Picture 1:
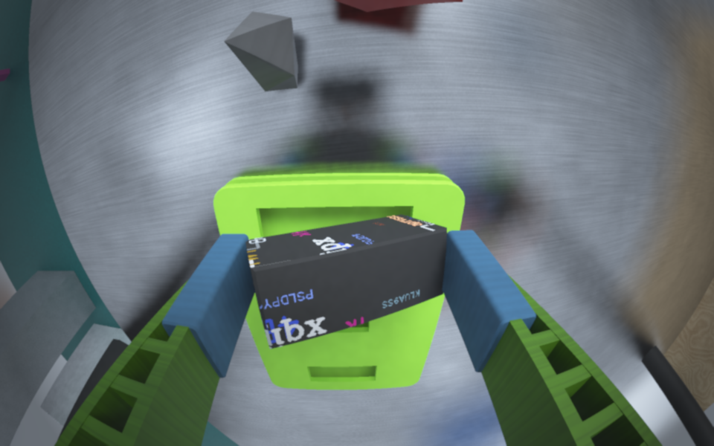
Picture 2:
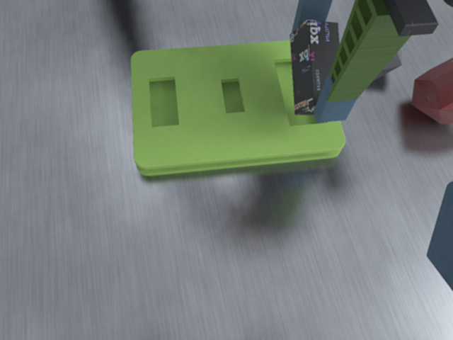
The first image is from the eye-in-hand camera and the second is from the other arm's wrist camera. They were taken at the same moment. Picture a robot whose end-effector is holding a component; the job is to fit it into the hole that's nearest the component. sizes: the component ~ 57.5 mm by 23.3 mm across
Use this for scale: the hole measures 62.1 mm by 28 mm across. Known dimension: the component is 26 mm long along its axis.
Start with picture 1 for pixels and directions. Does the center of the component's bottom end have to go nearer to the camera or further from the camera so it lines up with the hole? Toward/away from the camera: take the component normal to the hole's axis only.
further
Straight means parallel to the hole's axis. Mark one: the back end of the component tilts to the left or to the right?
right
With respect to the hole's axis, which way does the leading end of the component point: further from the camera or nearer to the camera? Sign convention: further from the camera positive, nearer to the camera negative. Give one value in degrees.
17
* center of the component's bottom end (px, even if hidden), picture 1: (332, 257)
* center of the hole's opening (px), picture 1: (334, 238)
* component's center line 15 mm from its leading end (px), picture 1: (350, 272)
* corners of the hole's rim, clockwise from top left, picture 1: (255, 208), (413, 206), (407, 264), (266, 266)
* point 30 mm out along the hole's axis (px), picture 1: (331, 286)
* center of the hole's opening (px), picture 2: (299, 89)
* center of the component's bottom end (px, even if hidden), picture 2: (306, 75)
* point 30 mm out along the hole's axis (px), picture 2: (308, 62)
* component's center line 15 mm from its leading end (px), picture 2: (317, 69)
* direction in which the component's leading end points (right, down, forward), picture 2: [-0.31, 0.07, 0.95]
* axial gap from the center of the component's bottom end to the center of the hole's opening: 16.0 mm
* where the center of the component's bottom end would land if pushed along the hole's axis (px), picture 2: (301, 89)
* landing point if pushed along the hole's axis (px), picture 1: (334, 235)
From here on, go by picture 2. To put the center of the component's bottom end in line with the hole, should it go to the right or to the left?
left
